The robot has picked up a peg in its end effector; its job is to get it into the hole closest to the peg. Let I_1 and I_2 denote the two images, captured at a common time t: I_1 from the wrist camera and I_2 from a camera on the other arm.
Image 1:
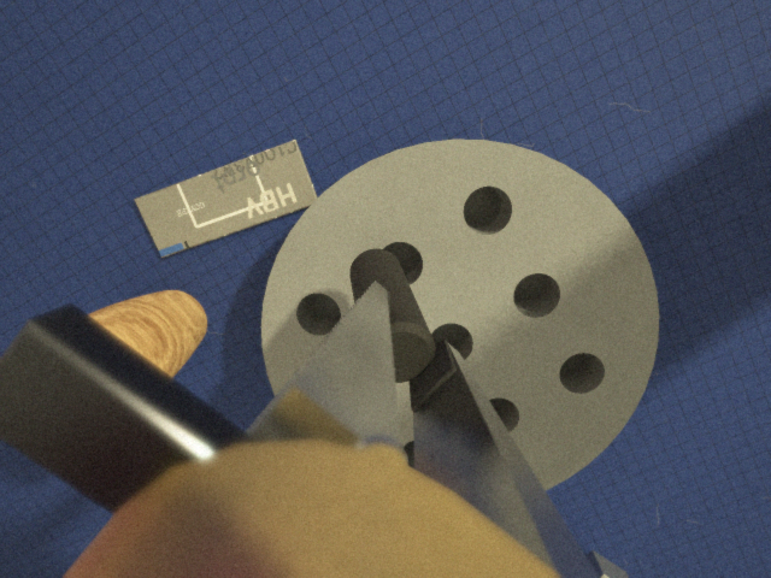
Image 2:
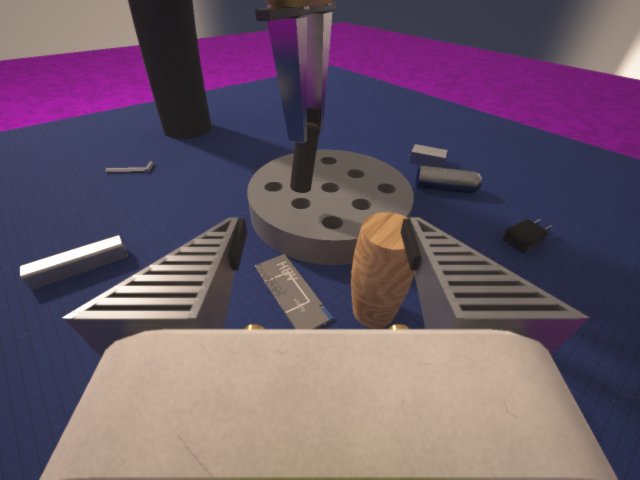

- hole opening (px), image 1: (399, 264)
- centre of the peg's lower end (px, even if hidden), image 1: (374, 271)
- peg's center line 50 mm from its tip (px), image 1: (394, 335)
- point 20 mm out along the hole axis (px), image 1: (398, 275)
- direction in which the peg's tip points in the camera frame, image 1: [-0.15, -0.43, 0.89]
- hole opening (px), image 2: (301, 203)
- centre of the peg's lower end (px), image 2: (300, 189)
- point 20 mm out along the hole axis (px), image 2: (300, 186)
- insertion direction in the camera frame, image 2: [-0.02, 0.75, 0.66]
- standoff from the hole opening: 22.4 mm
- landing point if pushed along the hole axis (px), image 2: (300, 208)
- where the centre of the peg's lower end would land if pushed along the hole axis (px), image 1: (378, 259)
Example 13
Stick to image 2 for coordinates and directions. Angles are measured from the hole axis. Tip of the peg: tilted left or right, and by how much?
Left by 8°
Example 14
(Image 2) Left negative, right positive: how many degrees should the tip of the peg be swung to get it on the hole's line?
8°
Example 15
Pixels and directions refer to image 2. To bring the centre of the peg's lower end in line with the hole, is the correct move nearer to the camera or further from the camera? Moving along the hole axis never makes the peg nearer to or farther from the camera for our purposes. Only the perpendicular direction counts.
further
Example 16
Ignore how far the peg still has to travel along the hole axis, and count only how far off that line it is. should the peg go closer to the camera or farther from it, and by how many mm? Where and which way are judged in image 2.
farther from the camera, 9.5 mm
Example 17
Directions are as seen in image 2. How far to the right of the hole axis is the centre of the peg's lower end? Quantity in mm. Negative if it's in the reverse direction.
-0.5
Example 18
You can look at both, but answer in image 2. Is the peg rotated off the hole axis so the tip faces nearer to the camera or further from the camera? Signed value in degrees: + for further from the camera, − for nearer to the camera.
-13
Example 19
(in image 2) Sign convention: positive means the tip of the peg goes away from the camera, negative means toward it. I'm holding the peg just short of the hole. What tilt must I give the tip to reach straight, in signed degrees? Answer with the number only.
13
